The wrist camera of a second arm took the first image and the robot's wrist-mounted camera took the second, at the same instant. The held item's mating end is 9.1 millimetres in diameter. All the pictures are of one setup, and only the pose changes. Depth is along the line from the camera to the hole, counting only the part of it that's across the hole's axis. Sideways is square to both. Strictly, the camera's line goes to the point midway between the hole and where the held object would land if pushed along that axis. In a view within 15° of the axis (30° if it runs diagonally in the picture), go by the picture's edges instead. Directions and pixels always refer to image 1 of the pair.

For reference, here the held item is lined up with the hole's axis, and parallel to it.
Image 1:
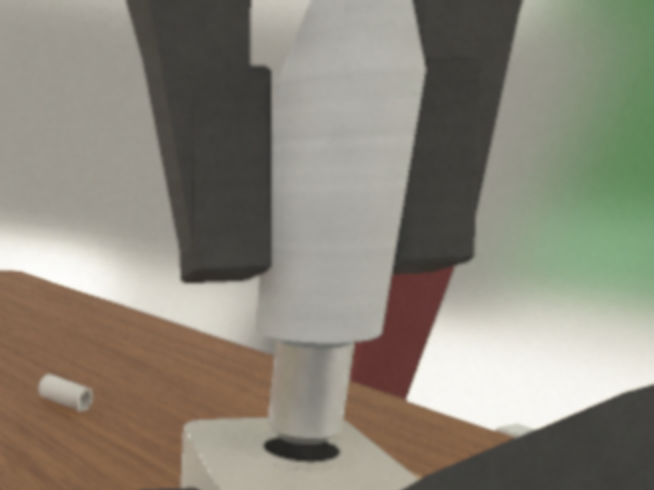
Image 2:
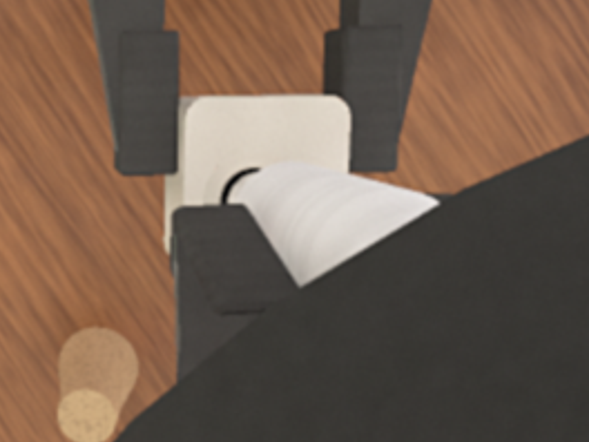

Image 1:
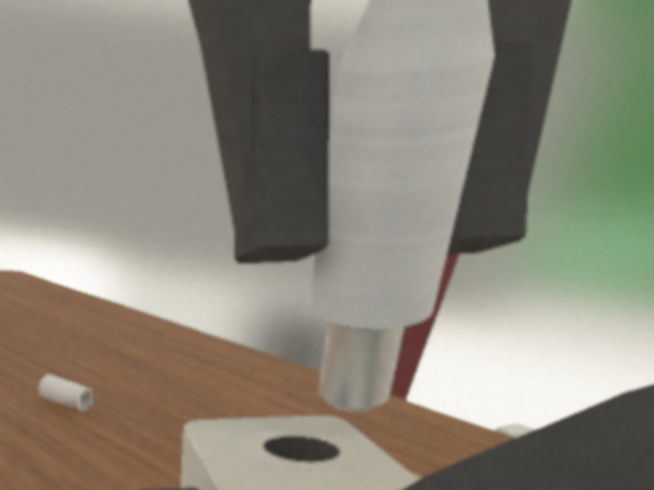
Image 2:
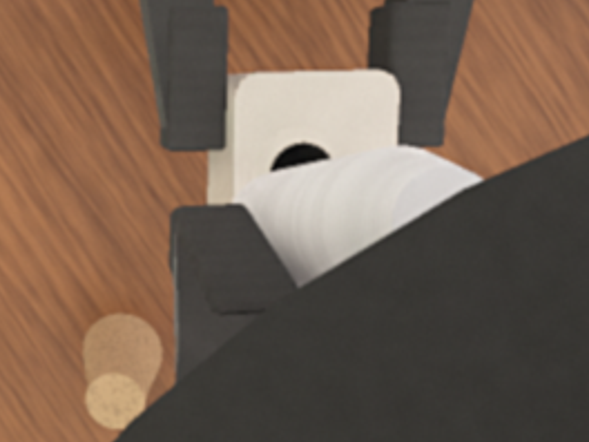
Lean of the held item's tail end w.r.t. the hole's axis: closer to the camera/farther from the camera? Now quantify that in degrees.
12° closer
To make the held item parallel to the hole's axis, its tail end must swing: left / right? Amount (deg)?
1° left
